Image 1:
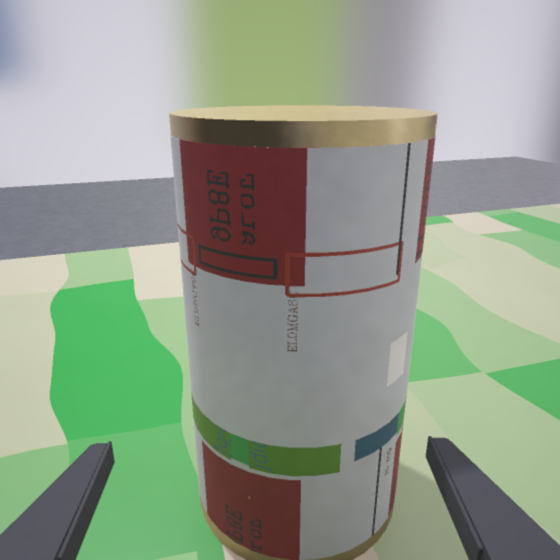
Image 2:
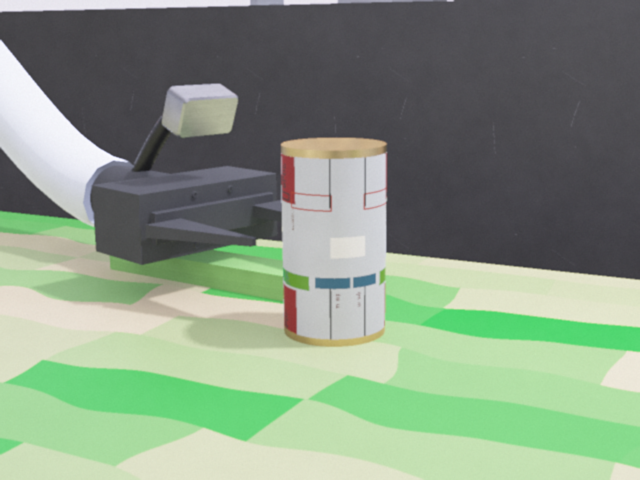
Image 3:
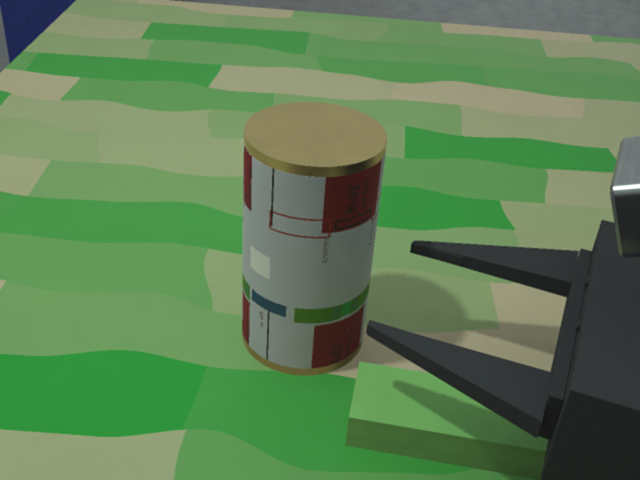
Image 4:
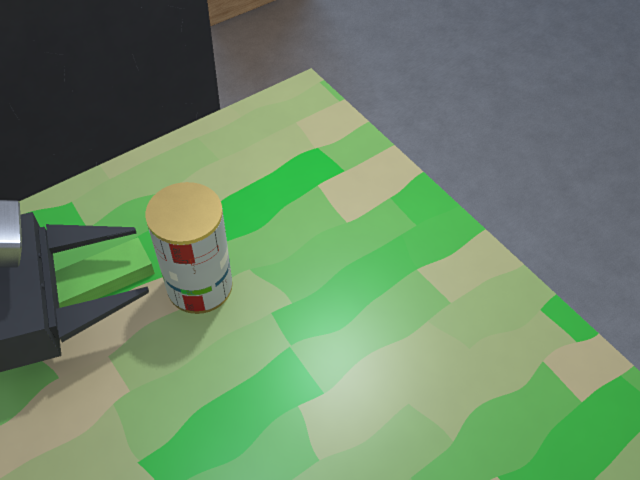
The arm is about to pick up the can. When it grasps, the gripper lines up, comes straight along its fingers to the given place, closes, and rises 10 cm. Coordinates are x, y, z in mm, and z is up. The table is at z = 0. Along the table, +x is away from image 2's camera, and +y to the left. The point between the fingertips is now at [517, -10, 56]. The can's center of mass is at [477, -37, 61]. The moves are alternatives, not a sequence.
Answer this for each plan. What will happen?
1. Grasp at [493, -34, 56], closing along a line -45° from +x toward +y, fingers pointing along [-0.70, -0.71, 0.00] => A finger hits the can on the way in.
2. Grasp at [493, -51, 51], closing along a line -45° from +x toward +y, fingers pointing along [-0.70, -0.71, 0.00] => A finger hits the can on the way in.
